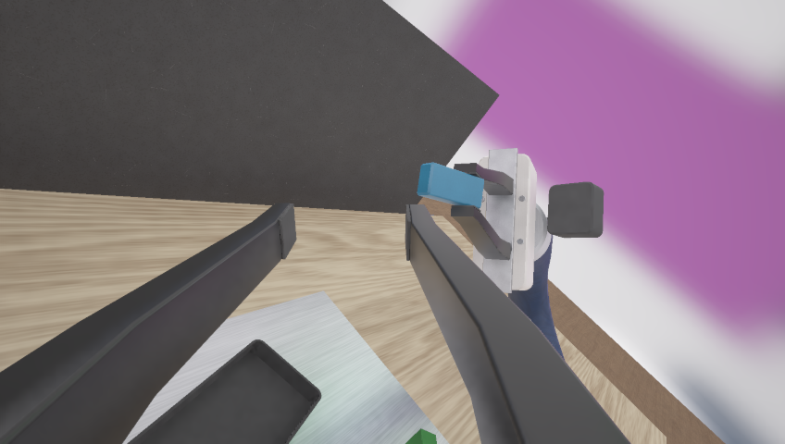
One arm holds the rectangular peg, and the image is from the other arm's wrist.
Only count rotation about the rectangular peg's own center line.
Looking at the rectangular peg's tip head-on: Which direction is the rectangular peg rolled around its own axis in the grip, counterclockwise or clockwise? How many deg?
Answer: Clockwise, 4.4°
